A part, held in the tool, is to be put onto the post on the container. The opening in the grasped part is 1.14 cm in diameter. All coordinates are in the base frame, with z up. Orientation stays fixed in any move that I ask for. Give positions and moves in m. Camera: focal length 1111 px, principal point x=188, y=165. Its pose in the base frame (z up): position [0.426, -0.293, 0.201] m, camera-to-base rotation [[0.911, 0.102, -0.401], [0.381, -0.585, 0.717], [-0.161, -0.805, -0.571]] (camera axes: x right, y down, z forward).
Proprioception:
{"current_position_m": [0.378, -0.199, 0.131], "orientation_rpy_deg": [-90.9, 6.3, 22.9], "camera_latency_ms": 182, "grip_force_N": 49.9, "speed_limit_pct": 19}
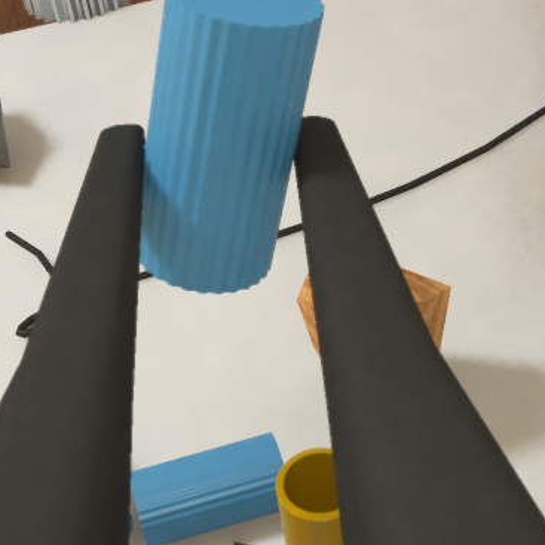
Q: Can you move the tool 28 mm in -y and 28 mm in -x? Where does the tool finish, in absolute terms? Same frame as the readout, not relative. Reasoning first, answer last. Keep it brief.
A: Now at [0.378, -0.199, 0.131]
Move by [-0.028, -0.028, 0.000]
x: 0.378 - 0.028 = 0.350
y: -0.199 - 0.028 = -0.227
z: 0.131 + 0.000 = 0.131
Final answer: [0.350, -0.227, 0.131]
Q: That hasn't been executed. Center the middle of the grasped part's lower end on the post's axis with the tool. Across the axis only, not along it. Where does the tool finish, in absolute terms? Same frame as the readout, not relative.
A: [0.395, -0.213, 0.131]
